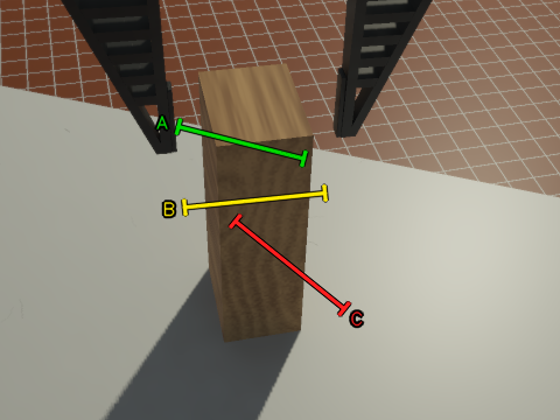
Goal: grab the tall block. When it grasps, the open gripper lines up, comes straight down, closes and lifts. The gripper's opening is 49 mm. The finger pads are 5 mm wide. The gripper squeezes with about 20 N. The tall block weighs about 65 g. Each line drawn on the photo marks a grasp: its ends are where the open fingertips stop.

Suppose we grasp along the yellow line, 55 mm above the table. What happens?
It's held firmly, and lifts cleanly.
